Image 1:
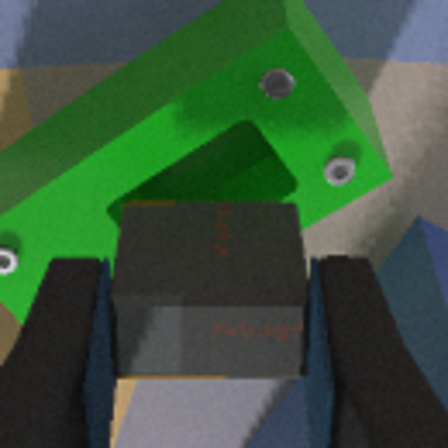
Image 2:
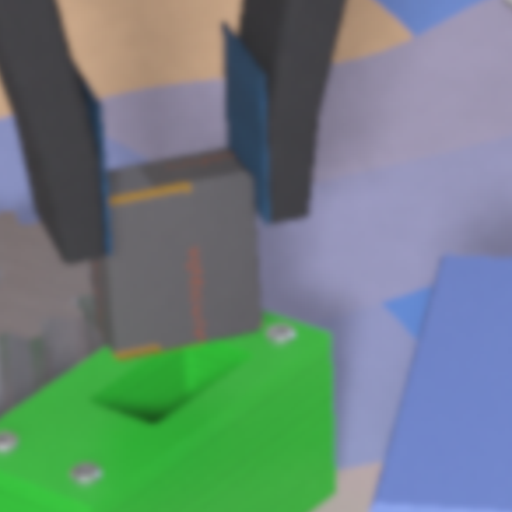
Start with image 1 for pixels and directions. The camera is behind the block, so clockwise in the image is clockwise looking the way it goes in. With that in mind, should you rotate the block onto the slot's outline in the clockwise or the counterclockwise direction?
Rotate it in the counterclockwise direction.

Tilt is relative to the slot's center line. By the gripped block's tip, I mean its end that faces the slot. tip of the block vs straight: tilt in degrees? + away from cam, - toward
+3°

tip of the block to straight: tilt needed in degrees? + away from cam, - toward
-3°

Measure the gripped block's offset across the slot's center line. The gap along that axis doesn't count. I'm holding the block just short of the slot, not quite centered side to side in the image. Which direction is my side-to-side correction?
Leftward.

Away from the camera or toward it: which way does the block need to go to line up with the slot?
toward

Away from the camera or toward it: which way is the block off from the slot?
away
